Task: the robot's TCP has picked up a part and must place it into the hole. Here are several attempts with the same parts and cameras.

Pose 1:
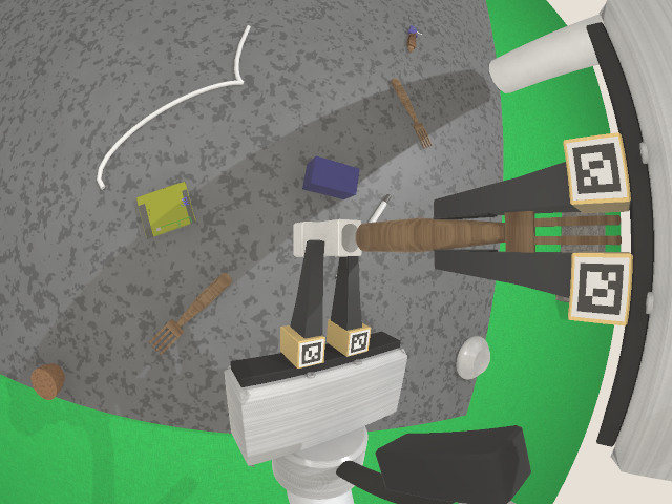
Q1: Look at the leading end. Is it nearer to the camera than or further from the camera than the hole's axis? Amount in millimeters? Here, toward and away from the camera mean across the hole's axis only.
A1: 0.0 mm
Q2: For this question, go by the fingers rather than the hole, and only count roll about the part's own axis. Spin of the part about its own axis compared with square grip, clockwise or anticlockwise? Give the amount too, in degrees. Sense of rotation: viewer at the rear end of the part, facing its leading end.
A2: 0.0°
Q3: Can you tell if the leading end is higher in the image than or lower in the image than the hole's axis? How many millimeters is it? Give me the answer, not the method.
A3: 0.0 mm
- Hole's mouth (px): (350, 238)
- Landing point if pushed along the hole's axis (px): (350, 238)

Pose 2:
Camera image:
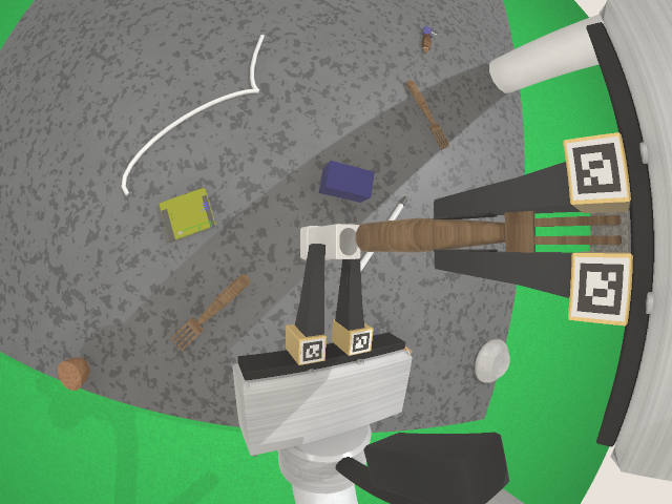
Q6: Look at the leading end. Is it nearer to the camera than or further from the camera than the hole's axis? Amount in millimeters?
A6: Nearer, 1.7 mm
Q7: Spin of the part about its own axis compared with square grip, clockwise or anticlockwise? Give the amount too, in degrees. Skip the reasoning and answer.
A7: 0.0°
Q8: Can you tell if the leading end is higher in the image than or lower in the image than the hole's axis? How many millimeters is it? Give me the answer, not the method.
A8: Higher, 1.8 mm
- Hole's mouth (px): (348, 241)
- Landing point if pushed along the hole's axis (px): (345, 238)

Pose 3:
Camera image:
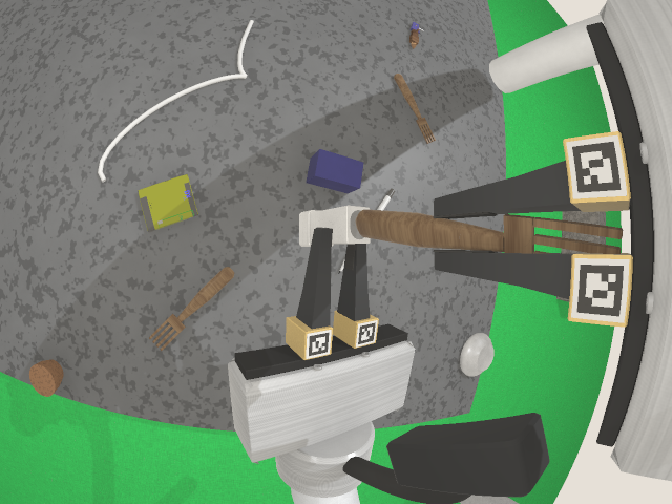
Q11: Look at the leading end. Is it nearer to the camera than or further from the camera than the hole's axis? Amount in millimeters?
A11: Nearer, 1.4 mm
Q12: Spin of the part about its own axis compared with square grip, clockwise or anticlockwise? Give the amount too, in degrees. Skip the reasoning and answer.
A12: Anticlockwise, 20.8°
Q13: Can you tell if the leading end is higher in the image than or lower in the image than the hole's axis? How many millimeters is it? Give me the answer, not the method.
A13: Higher, 0.8 mm
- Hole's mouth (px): (359, 224)
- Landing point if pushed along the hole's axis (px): (356, 223)

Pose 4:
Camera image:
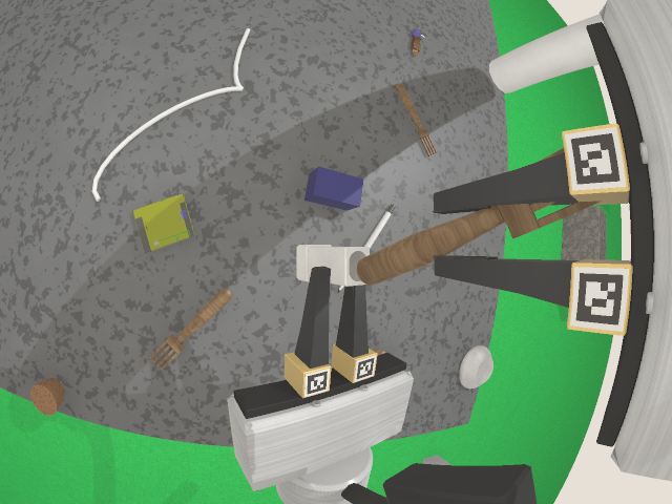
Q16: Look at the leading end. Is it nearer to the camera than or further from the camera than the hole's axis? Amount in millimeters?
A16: Further, 1.9 mm
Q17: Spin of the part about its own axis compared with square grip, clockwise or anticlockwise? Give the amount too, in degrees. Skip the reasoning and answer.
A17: Anticlockwise, 18.6°
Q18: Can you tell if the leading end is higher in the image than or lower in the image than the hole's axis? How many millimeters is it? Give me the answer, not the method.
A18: Lower, 3.7 mm
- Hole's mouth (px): (358, 266)
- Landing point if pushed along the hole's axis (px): (360, 273)

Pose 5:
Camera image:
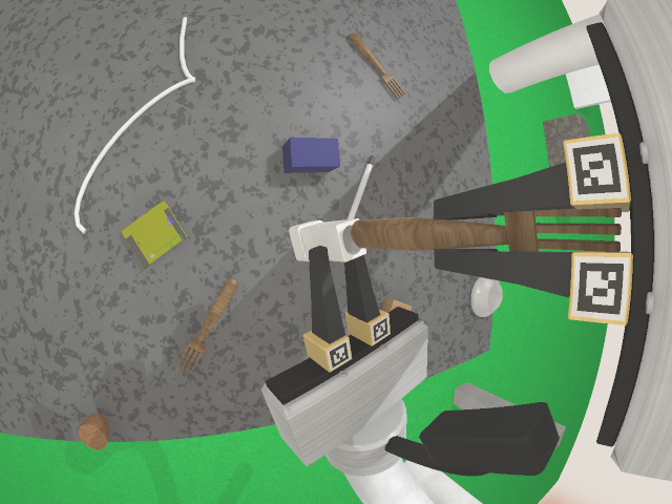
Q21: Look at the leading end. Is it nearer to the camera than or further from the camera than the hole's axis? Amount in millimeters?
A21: Nearer, 0.7 mm
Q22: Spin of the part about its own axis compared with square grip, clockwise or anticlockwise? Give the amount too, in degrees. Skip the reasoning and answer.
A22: Anticlockwise, 27.5°
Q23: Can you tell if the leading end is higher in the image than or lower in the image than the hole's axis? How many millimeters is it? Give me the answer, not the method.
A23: Higher, 2.8 mm
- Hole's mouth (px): (352, 239)
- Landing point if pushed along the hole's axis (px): (351, 234)

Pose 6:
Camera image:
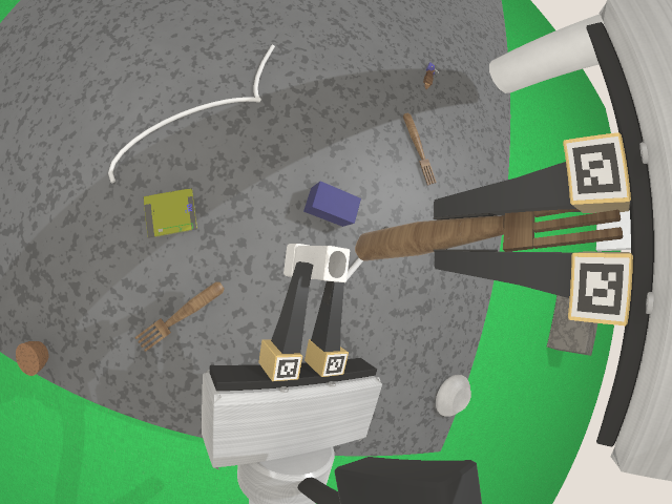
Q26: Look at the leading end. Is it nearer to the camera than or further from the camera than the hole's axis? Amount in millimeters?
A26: Further, 0.5 mm
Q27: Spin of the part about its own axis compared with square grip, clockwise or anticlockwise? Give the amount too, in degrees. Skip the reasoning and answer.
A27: Clockwise, 25.7°
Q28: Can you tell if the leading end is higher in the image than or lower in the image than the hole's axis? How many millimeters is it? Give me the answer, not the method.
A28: Higher, 9.2 mm
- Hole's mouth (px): (337, 264)
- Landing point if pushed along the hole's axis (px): (339, 247)

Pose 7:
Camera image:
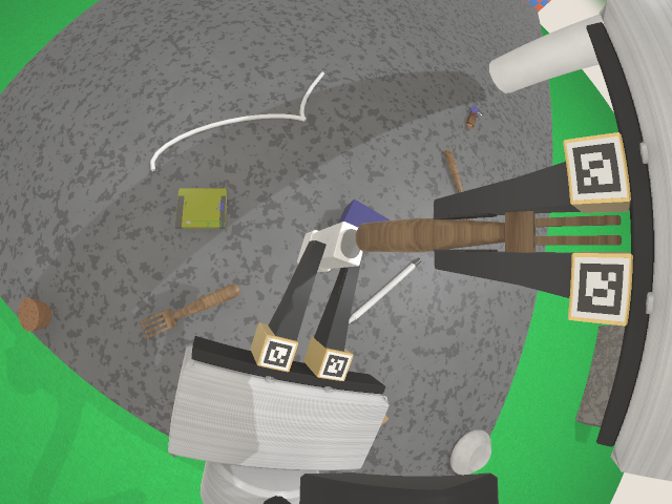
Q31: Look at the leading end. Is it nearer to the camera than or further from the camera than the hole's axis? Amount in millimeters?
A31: Further, 3.8 mm
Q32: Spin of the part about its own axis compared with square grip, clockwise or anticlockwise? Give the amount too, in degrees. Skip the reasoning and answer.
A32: Clockwise, 2.8°
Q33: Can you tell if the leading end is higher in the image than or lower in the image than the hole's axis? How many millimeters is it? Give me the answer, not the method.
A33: Higher, 1.9 mm
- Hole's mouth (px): (351, 243)
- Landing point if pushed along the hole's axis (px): (356, 238)

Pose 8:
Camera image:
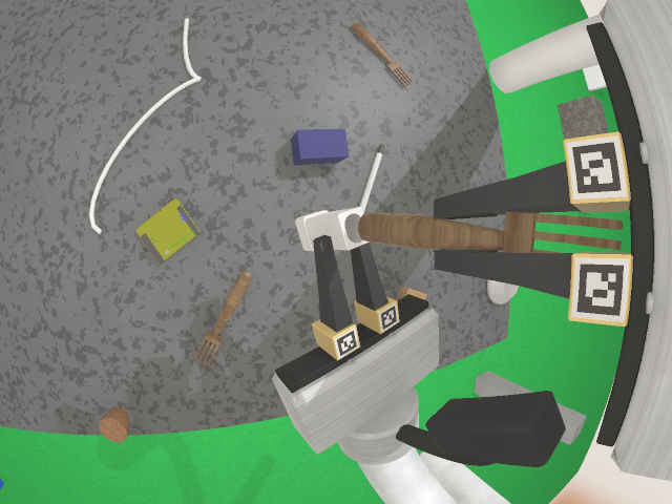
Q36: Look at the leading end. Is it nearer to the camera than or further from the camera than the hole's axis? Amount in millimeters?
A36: Further, 2.4 mm
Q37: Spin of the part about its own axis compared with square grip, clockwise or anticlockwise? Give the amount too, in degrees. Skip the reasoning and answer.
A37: 0.0°
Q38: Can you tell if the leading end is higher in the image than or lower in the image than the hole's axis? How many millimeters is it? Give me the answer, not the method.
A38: Higher, 0.5 mm
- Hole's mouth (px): (355, 228)
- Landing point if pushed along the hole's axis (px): (358, 226)
